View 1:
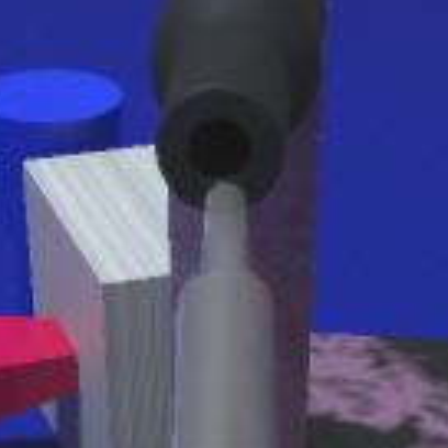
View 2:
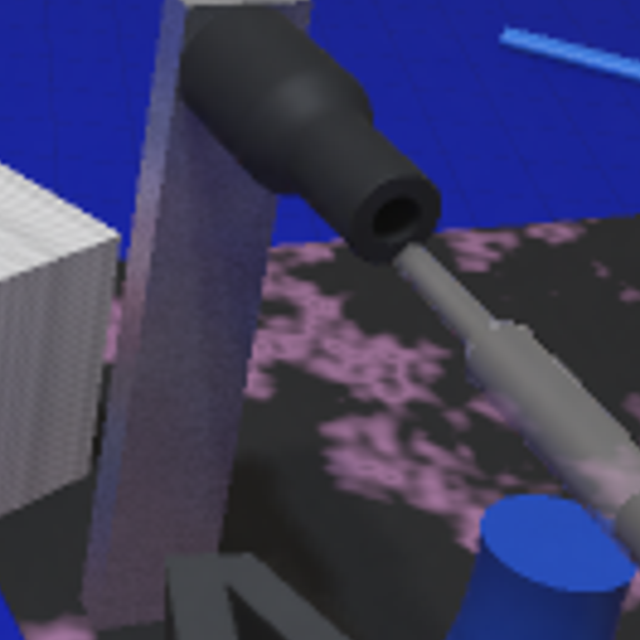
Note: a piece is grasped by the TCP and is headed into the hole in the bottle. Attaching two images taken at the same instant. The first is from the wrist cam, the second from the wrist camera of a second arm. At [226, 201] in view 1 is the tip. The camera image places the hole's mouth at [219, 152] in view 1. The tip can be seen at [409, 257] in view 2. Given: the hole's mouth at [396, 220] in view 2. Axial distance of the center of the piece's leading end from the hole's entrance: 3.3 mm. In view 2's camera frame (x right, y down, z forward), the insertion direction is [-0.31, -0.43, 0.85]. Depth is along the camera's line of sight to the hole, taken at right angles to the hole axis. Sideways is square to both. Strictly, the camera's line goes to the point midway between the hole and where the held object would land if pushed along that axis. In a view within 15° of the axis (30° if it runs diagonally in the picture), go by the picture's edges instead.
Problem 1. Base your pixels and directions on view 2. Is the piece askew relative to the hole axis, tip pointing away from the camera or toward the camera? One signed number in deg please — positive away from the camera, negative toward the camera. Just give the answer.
-7
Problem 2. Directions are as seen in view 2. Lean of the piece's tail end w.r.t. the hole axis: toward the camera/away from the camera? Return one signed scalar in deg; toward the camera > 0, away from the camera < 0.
-7
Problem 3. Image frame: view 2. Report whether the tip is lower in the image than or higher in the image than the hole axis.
lower
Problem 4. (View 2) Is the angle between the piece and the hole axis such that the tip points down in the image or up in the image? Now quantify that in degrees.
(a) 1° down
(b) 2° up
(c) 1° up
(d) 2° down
b
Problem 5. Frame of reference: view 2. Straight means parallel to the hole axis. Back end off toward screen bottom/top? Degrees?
Toward screen bottom, 2°
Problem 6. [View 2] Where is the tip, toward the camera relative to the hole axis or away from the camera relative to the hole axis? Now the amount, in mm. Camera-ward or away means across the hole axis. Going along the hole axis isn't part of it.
away, 3.4 mm
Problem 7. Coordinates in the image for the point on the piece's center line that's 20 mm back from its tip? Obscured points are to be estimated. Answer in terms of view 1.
[225, 304]
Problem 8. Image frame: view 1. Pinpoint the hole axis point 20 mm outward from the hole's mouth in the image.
[205, 231]
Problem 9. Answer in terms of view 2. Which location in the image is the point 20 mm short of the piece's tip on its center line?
[495, 351]
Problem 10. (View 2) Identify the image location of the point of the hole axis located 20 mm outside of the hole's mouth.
[475, 298]
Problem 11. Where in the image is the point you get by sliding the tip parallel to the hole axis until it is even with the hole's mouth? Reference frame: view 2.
[397, 245]
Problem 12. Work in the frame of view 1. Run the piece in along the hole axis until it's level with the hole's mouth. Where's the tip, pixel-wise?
[228, 188]
